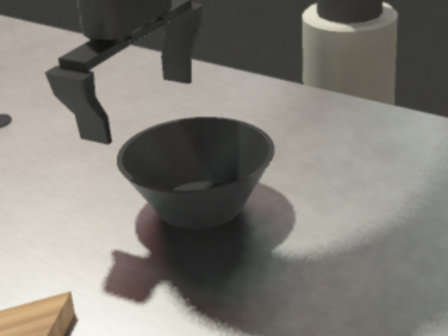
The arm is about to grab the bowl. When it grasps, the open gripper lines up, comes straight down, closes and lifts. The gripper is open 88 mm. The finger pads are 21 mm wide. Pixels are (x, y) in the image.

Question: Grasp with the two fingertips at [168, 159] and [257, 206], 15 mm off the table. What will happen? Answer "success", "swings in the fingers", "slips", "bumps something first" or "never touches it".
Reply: bumps something first
